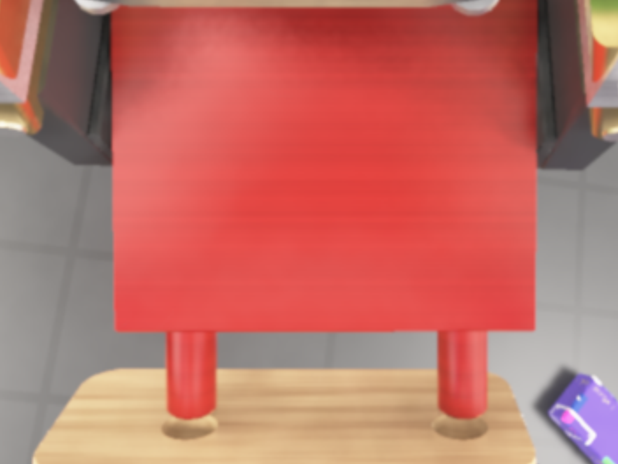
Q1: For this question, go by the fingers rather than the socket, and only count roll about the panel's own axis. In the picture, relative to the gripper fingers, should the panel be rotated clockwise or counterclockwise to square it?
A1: It should be rotated clockwise.
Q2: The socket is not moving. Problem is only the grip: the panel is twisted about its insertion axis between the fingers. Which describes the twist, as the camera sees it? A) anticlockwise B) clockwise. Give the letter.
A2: A
